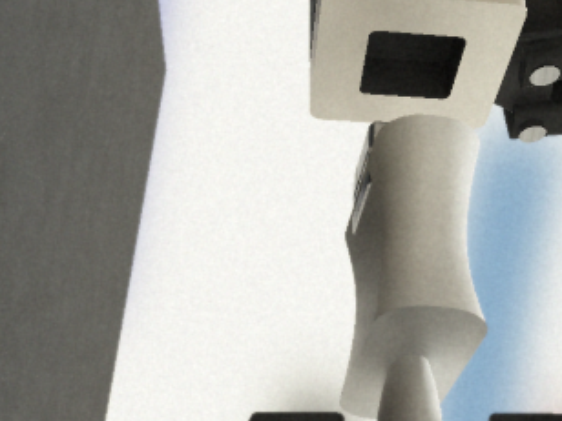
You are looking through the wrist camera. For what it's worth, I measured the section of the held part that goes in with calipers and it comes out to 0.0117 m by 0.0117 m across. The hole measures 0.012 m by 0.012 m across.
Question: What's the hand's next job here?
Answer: Tilt the held part's back end 2 degrees right and 3 degrees away from the camera, pivoting on its tip. Twist it 4 degrees counterclockwise, as seen from its back end. Shift the held part 1 mm right and 3 mm towards the camera. Then guide it straight in.
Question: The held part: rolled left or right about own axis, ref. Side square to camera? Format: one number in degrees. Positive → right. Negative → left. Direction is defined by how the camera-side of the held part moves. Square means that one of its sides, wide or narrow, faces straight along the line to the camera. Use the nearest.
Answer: 13
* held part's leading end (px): x=407, y=154
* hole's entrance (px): x=411, y=66
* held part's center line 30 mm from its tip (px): x=407, y=374
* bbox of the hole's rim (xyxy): [358, 29, 468, 99]
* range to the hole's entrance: 12.8 cm
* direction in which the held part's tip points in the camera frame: [0.00, -0.89, 0.45]
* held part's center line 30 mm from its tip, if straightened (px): x=417, y=378
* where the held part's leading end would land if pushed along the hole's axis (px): x=403, y=83
